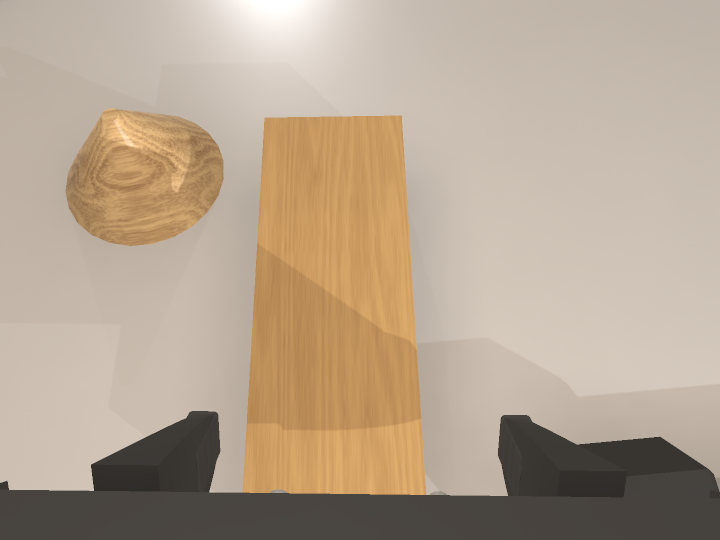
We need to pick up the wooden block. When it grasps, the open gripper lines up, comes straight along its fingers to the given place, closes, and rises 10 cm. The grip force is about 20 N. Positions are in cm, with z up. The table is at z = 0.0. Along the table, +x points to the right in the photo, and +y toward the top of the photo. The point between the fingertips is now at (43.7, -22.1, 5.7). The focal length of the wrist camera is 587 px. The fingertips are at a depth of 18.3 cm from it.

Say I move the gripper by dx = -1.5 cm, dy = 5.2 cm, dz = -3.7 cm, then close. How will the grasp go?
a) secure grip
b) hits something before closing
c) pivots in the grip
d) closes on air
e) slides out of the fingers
a
